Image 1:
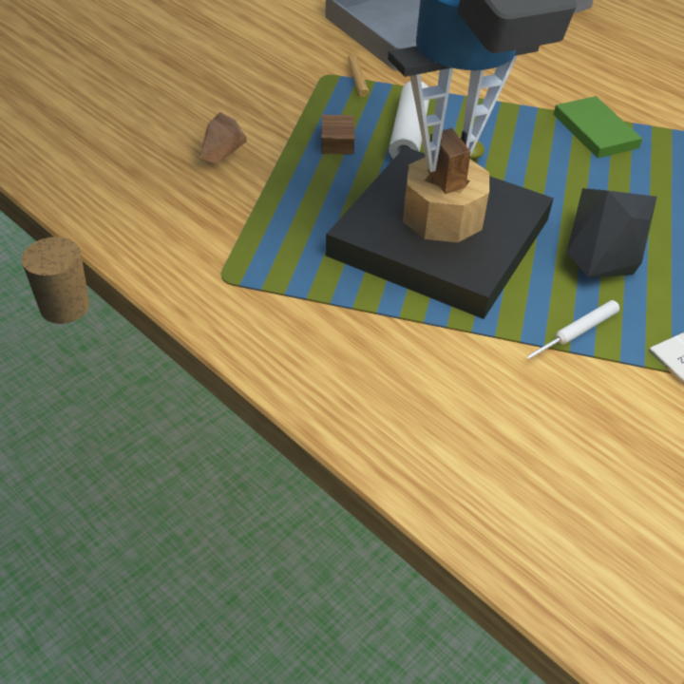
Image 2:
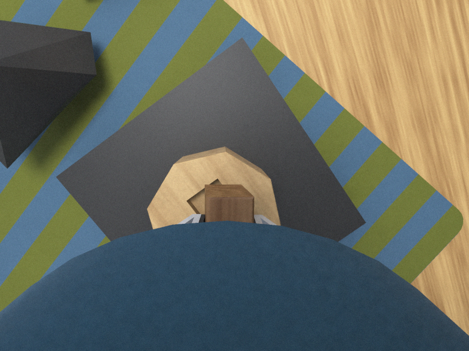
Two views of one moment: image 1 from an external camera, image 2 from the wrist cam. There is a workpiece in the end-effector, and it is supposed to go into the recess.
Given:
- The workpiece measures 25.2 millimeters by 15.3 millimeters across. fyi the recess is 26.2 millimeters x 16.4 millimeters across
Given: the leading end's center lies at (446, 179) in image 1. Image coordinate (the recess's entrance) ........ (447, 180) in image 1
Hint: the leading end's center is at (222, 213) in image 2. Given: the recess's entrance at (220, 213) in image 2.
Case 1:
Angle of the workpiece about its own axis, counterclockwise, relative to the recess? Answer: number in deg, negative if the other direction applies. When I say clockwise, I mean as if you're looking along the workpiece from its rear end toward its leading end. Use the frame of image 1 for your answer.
-37
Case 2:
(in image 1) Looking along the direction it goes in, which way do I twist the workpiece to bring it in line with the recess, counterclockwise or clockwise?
Twist it 37° counterclockwise.
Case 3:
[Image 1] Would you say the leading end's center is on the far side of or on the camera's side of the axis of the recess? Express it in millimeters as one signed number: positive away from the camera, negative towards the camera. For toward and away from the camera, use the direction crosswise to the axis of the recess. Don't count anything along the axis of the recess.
-0.9
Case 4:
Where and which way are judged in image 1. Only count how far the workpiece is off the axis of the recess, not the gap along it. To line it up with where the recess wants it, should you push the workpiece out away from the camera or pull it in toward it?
Push out
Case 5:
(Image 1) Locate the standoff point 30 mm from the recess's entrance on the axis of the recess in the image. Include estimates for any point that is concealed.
(452, 142)
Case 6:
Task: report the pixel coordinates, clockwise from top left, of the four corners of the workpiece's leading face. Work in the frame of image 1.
(428, 171), (447, 165), (464, 188), (445, 194)
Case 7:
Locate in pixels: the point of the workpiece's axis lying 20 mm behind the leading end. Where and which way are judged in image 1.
(449, 156)
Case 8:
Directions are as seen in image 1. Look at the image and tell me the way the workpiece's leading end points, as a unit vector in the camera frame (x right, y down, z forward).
[0.01, 0.62, 0.79]
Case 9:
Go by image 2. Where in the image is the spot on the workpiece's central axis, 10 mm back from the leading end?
(224, 219)
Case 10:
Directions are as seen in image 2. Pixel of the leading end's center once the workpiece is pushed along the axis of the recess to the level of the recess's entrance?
(222, 212)
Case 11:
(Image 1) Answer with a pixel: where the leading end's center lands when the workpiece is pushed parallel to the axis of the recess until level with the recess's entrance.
(446, 181)
